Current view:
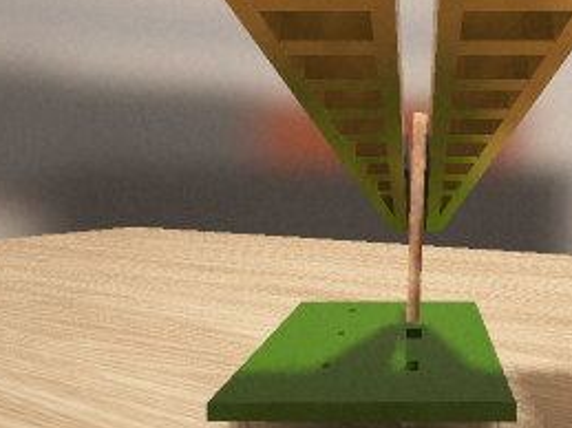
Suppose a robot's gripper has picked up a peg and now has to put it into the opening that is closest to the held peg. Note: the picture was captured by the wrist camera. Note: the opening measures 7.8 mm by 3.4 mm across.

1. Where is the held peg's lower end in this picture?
(412, 318)
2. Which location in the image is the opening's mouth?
(412, 365)
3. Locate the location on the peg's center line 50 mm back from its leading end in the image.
(420, 120)
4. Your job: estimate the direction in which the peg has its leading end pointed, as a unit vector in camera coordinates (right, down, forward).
[-0.04, 1.00, 0.08]
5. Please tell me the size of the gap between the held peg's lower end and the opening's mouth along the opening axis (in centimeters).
1.3 cm
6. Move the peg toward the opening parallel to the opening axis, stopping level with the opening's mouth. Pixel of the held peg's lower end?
(413, 370)
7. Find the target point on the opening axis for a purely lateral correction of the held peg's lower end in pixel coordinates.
(412, 315)
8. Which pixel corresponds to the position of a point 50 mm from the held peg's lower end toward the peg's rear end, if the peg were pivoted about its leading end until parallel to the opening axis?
(412, 120)
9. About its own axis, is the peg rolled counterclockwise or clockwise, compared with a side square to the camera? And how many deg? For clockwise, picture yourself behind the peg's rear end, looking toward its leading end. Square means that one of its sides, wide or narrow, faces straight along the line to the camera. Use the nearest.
Unclear from this view: somewhere between 14 degrees clockwise and 22 degrees counterclockwise. I'd look again from closer, or from another side.
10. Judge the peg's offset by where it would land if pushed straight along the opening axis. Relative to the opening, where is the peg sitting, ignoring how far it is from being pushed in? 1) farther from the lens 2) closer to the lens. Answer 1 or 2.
2
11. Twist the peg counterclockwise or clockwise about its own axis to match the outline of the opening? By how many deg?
Can't tell exactly from this view: probably between 21 degrees clockwise and 14 degrees counterclockwise. I'd look again from closer, or from another side.
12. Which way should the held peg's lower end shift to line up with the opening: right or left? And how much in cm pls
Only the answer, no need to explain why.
0.0 cm
